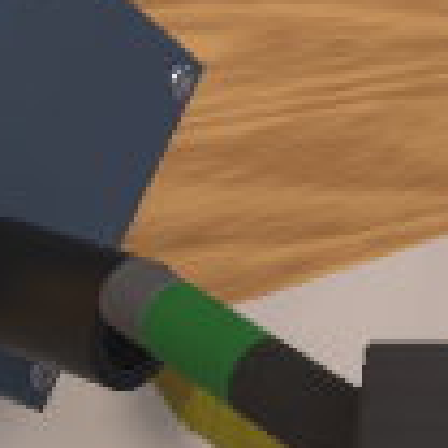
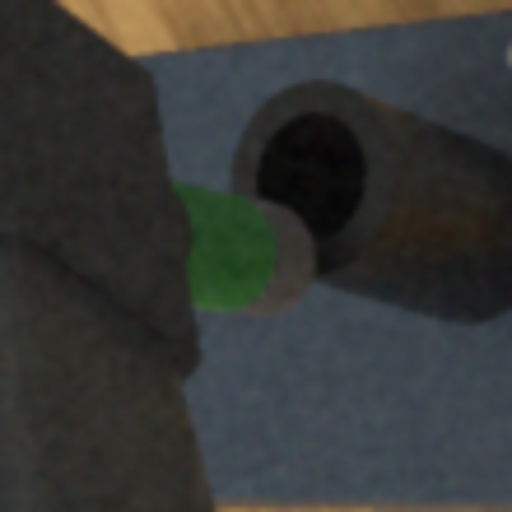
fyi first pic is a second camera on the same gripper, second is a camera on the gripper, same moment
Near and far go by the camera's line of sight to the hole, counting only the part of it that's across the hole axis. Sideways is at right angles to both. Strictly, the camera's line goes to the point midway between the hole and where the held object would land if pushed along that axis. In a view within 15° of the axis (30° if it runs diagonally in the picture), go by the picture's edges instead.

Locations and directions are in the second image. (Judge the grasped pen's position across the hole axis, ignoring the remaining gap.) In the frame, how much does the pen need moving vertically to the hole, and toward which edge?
8 mm, toward the top edge
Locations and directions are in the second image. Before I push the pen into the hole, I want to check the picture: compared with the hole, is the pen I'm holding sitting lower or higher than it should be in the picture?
lower
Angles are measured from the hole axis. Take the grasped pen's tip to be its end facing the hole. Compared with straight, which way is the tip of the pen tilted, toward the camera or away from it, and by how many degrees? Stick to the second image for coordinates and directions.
Away from the camera, 12°
